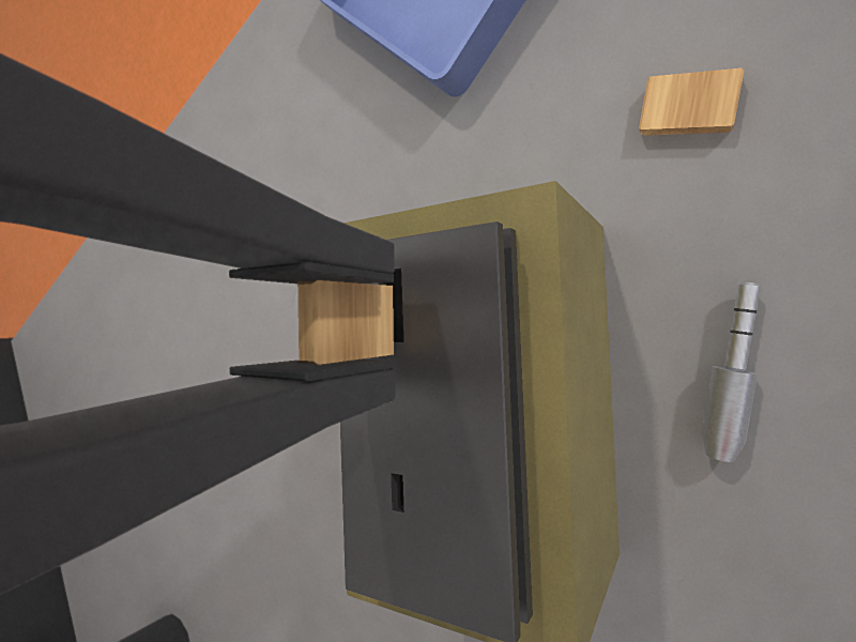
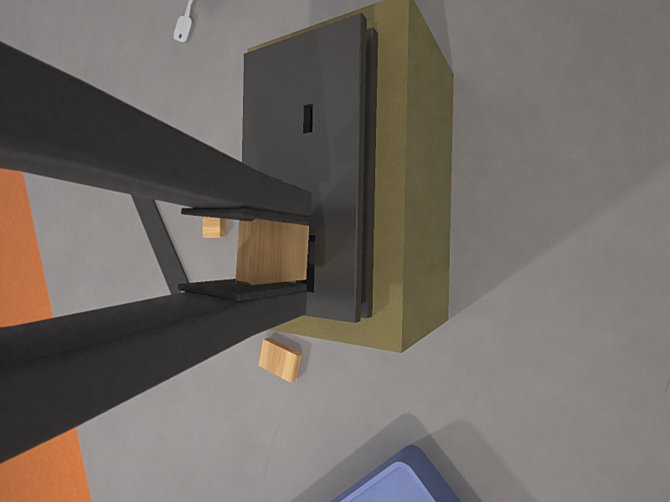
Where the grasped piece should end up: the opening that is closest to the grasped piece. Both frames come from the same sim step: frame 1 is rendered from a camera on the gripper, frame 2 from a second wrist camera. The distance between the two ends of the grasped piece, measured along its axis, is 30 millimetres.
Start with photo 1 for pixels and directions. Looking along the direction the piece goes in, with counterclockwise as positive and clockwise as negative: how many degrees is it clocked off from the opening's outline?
-2°
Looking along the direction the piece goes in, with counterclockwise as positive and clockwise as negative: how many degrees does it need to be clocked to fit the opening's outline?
2°
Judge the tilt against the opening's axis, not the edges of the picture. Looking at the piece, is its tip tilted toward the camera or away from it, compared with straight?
toward
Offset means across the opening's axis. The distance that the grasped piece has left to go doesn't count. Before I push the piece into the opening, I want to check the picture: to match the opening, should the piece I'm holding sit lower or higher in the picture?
higher
